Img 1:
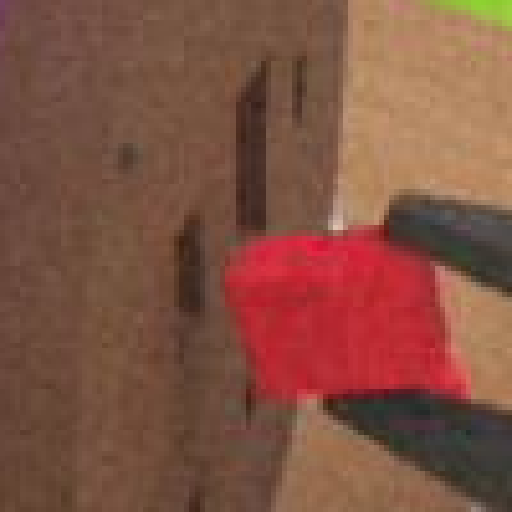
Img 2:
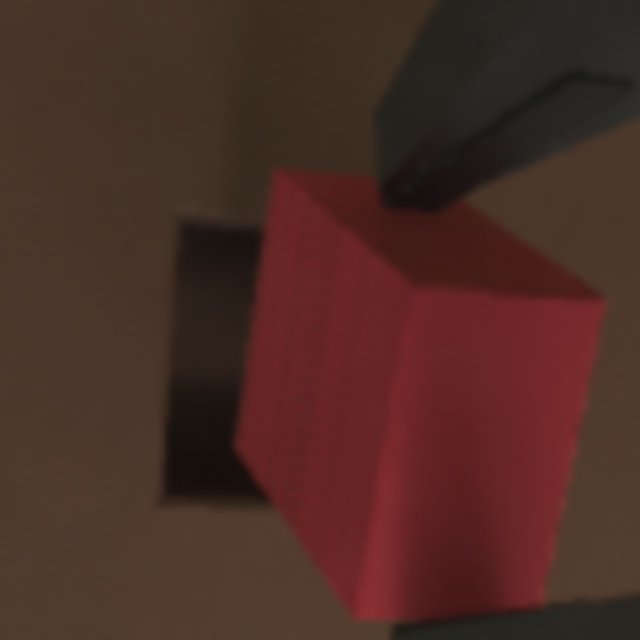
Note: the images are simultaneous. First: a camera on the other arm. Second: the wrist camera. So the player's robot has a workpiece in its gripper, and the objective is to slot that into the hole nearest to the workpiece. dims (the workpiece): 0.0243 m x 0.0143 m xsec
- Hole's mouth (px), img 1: [190, 279]
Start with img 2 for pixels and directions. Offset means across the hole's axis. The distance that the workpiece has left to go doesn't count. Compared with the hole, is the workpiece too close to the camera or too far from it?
Too far
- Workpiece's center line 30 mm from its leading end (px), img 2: [460, 442]
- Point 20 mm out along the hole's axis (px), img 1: [299, 295]
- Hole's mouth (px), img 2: [253, 362]
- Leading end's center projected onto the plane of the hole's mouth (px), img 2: [289, 311]
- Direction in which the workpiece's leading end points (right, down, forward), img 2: [-0.32, -0.40, 0.86]
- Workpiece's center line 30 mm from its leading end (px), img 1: [411, 304]
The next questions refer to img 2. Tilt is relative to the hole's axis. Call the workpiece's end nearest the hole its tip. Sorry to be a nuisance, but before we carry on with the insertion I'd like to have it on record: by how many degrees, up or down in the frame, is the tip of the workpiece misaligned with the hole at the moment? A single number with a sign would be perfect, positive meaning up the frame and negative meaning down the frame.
+16°
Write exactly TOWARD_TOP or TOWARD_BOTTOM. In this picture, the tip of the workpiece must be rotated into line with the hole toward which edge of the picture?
TOWARD_BOTTOM
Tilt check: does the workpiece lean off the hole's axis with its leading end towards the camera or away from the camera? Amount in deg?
0°
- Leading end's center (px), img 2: [333, 315]
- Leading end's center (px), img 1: [247, 320]
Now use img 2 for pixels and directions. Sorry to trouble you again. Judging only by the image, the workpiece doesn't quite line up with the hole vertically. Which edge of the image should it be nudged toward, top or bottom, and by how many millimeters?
Bottom, 5 mm
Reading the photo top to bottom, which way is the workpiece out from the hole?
Toward the top
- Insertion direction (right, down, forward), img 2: [-0.37, -0.14, 0.92]
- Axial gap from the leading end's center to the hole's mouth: 11 mm
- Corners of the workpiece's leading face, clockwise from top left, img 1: [239, 241], [273, 352], [255, 399], [218, 284]
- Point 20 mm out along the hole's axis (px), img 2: [330, 375]
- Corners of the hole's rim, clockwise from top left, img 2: [182, 214], [341, 230], [321, 503], [164, 497]
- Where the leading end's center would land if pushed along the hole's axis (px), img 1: [186, 310]
